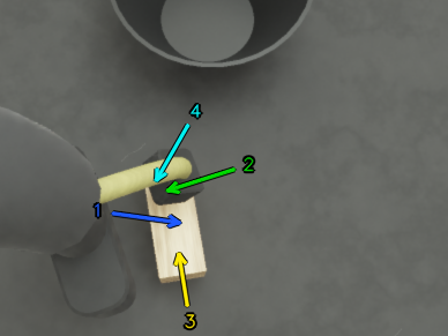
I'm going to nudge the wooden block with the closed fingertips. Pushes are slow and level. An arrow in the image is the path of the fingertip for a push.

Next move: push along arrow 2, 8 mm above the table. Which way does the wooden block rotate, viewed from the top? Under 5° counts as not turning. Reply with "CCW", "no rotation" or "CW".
CCW
